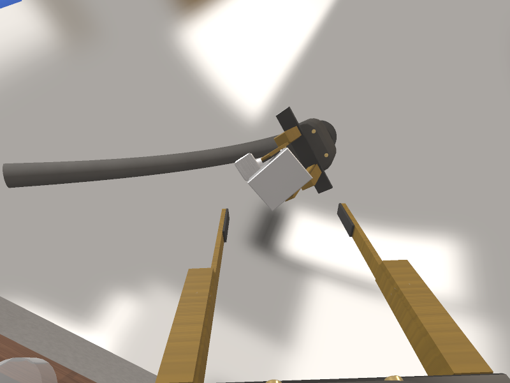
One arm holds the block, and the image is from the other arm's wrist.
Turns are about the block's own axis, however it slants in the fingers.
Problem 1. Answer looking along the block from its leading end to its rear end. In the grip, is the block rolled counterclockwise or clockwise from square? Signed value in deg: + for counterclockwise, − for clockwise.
10.8
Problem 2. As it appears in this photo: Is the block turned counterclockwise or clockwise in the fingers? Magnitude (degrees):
10.8° counterclockwise
